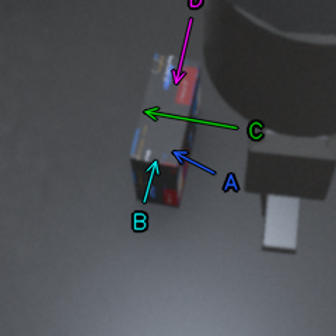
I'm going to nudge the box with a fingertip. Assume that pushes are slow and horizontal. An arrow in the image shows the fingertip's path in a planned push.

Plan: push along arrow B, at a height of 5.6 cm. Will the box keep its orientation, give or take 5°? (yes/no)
yes
